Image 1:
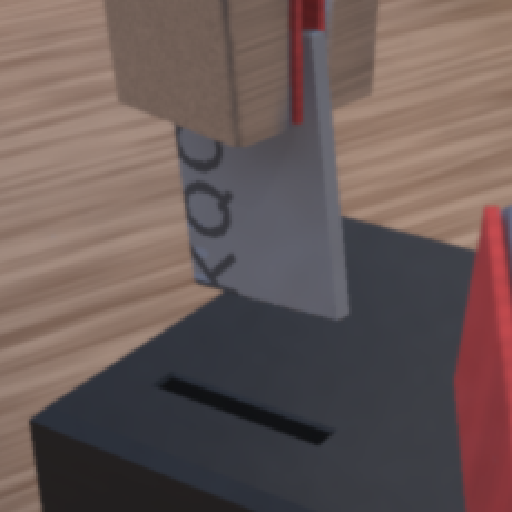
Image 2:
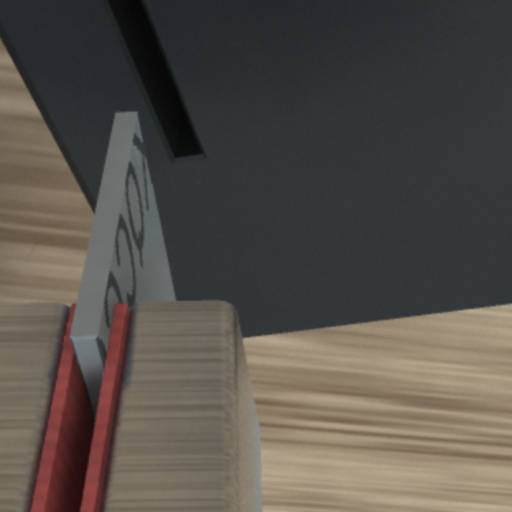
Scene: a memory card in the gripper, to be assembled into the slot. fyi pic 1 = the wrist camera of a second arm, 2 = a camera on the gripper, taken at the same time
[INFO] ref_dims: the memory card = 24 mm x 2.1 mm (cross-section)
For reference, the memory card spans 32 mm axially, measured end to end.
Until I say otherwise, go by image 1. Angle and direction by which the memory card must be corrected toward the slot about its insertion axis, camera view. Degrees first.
9° counterclockwise
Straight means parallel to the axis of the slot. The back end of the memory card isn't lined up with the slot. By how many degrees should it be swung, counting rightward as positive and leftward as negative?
+4°
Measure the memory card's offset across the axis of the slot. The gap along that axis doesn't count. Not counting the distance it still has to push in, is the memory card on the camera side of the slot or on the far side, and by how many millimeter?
On the camera side, 3.4 mm.
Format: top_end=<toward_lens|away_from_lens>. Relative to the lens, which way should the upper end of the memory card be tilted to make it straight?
top_end=toward_lens
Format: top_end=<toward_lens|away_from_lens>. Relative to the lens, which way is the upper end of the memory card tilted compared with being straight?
top_end=away_from_lens
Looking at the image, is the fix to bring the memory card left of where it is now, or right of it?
The fix is to bring it left.
